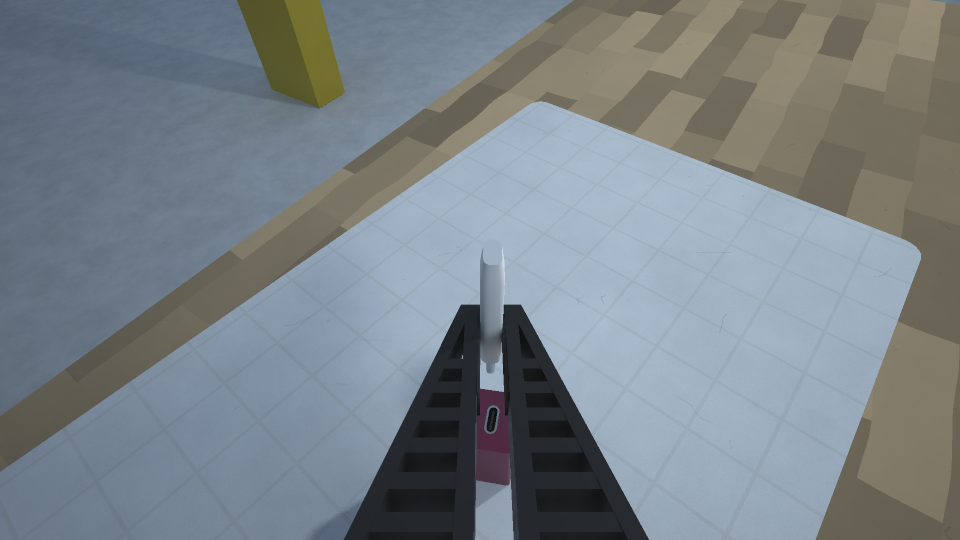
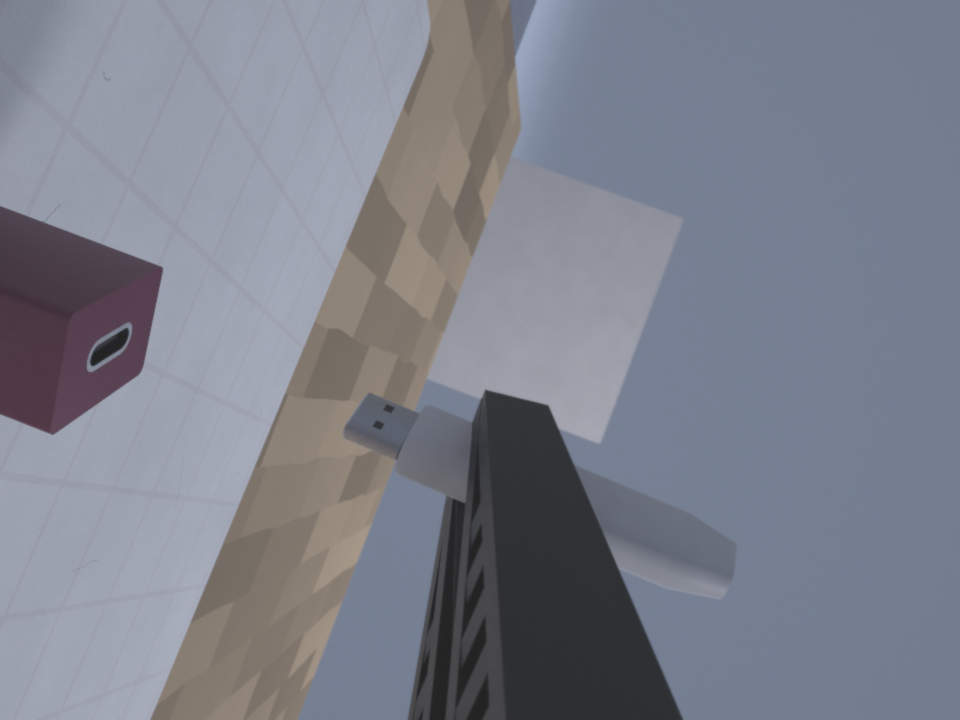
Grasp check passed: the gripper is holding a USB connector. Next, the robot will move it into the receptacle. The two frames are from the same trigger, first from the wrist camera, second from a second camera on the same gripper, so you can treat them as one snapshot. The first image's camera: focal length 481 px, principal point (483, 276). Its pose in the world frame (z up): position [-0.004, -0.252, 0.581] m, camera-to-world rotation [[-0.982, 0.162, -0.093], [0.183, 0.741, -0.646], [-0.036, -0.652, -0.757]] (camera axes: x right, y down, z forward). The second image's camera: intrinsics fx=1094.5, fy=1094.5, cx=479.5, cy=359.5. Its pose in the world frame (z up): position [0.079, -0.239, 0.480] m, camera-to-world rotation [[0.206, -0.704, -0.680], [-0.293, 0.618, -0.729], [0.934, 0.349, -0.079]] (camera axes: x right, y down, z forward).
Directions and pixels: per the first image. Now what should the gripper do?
Tilt the USB connector's rear end 2° left, pivoting on its tip. Turn it 10° clockwise, as seen from its rear end. Move the USB connector 4.9 mm towards the camera. Then slide it straight in.

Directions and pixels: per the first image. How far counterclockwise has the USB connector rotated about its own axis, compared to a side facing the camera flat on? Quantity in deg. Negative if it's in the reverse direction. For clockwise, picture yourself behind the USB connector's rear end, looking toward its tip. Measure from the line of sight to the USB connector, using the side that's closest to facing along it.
2
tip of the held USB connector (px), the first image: (490, 361)
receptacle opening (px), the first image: (491, 419)
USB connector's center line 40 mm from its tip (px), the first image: (492, 271)
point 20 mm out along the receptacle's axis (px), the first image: (490, 390)
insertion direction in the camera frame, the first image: [0.04, 0.65, 0.76]
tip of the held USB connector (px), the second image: (354, 414)
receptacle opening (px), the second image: (109, 346)
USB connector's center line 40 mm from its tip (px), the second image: (676, 548)
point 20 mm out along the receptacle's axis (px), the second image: (270, 408)
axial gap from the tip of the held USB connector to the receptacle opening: 28.5 mm
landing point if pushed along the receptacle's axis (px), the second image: (131, 328)
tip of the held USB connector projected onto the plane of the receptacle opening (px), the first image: (492, 405)
